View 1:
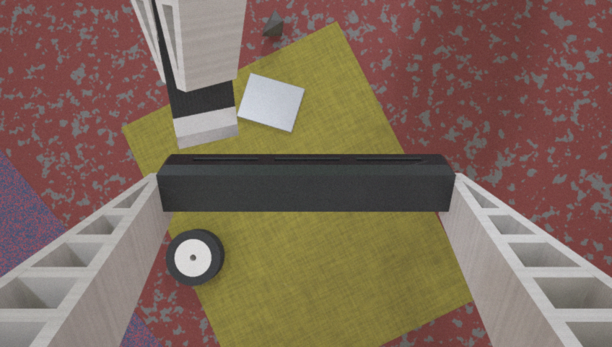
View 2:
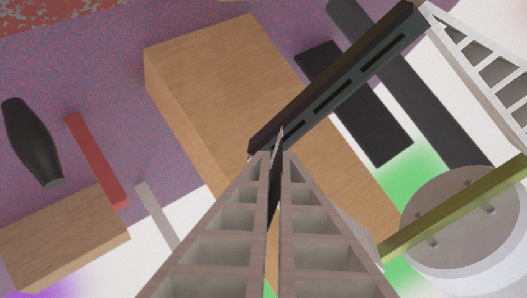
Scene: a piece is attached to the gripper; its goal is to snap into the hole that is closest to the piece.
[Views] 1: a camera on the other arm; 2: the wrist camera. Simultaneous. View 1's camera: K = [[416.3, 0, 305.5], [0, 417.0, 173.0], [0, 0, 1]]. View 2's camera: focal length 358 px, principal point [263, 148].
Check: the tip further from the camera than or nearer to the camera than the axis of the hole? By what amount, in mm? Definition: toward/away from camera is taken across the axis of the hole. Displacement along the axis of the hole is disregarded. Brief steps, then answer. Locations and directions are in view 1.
View 1: tip at [209, 141], hole at [225, 159]
View 2: tip at [276, 144], hole at [287, 135]
Let g be the gap along the axis, d the offset away from view 1's camera, and s the offset to the right in view 1
s ≈ -4.4 mm
In view 1 it looks 6.2 mm out along the axis: 0.89 g + 0.45 d + 0.01 s = 6.2
In view 2 it looks -5.4 mm across the axis (right is positive): -0.81 d + 0.58 s = -5.4
Solving: g = 5.2 mm, d = 3.5 mm
So: 3.5 mm further

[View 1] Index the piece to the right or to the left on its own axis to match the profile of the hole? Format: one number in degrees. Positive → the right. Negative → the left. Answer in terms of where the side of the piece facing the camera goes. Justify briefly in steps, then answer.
Across its tip, its midline runs from [179, 148] to [238, 134]
Matched to the hole, that would run from [179, 142] to [239, 140]
So it's rolled about 29° to the right
So: -29

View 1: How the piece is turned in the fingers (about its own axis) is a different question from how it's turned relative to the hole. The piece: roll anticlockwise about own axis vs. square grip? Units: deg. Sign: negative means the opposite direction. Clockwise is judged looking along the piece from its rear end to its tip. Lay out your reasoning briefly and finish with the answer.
Across its tip, its midline runs from [179, 148] to [238, 134]
Square in the fingers, that would run from [182, 151] to [234, 132]
So it's rolled about 14° clockwise
So: -14
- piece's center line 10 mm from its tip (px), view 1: [205, 112]
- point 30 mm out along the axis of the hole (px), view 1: [215, 66]
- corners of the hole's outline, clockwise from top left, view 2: [270, 148], [303, 119], [305, 122], [273, 151]
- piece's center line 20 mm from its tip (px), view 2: [275, 168]
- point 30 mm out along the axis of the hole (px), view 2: [289, 170]
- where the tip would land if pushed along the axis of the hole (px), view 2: [276, 139]
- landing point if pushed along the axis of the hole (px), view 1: [211, 156]
